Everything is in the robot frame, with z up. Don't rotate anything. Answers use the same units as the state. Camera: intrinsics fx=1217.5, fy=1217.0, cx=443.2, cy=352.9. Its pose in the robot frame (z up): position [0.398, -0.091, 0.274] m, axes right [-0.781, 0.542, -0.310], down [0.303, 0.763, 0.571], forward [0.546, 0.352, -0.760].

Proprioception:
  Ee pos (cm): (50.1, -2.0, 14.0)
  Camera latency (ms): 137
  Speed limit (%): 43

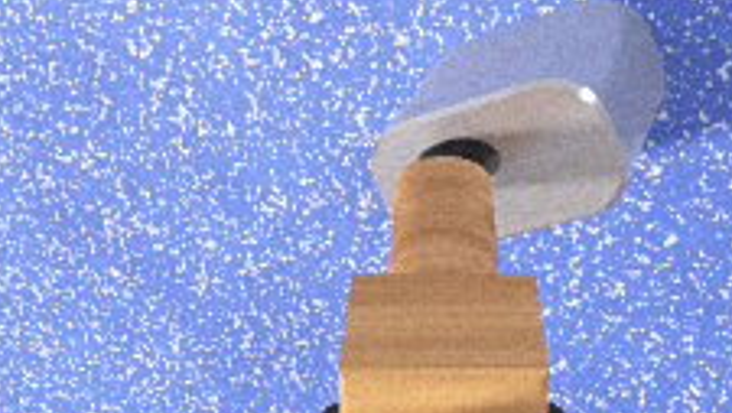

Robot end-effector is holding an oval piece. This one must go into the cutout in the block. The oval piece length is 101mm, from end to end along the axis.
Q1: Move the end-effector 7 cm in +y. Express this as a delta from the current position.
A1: (0.0, 7.0, 0.0)
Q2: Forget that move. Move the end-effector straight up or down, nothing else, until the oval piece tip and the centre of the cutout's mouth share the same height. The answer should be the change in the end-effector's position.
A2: (0.0, 0.0, -0.9)
